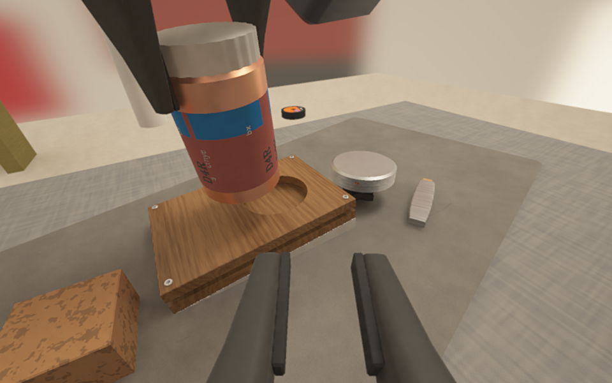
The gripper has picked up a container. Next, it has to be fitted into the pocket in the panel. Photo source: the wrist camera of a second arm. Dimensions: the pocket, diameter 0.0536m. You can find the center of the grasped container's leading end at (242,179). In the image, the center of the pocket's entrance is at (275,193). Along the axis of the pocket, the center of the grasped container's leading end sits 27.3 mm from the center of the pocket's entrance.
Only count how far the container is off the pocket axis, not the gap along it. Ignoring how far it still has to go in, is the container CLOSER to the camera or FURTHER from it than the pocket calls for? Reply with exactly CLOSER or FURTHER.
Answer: CLOSER

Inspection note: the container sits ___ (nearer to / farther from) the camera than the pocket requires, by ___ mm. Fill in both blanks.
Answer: Nearer to, 14 mm

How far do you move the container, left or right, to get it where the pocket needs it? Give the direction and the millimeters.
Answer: 21 mm right

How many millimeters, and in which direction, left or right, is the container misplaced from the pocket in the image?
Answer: 21 mm, left

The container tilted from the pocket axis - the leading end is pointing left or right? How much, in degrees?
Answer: Left, 1°

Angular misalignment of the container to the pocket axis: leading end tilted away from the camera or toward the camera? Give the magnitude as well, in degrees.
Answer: Away, 8°

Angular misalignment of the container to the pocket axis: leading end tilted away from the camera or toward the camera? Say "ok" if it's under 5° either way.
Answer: Away
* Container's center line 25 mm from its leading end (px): (234,149)
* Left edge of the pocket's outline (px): (242,200)
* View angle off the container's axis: 52°
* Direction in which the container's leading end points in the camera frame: [0.04, 0.73, 0.68]
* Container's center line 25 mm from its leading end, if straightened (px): (233,146)
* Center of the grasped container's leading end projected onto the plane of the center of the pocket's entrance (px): (251,209)
